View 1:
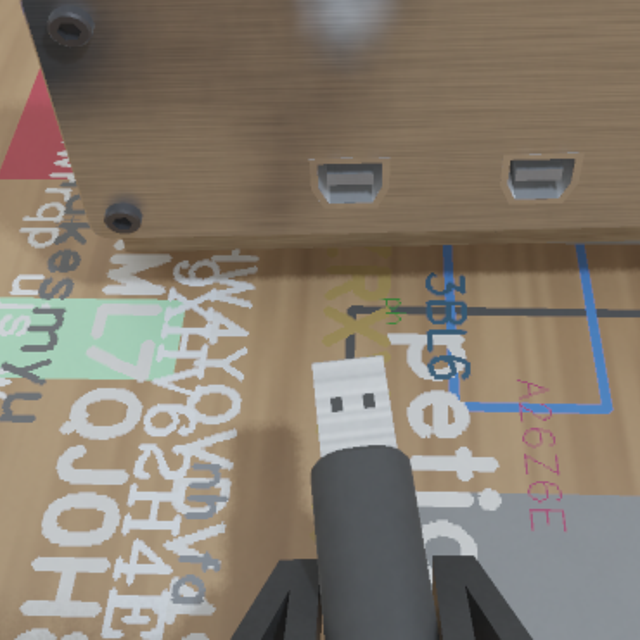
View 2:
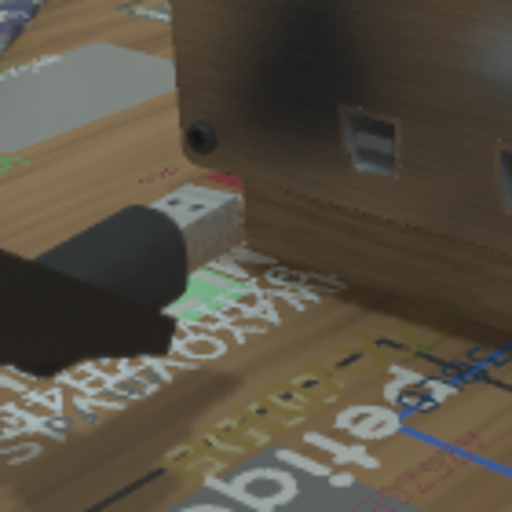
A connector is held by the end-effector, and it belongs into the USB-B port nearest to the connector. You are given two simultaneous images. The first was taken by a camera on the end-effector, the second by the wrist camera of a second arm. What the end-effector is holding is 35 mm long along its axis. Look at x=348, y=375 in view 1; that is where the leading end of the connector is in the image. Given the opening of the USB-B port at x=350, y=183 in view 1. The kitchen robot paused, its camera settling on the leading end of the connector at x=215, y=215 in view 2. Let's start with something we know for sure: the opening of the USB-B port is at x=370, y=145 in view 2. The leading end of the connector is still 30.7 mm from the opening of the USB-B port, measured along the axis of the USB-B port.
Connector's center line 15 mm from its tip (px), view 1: x=363, y=499
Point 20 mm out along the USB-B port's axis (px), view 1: x=351, y=302
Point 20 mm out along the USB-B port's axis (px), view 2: x=275, y=193
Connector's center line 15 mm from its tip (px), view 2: x=139, y=260
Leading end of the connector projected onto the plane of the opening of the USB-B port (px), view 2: x=367, y=139
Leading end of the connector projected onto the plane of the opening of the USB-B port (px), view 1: x=346, y=180
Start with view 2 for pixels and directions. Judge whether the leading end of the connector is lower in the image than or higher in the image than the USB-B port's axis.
Higher
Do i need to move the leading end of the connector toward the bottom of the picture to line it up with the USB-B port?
Yes
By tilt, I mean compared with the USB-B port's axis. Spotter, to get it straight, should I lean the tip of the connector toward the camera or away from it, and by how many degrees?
Toward the camera, 4.9°
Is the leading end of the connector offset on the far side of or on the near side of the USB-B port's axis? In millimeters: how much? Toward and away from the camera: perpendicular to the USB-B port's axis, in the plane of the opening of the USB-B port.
0.1 mm to the far side
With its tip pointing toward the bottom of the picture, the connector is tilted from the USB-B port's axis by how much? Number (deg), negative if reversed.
-2.9
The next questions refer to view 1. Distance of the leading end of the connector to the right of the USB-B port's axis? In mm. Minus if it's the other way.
-0.6
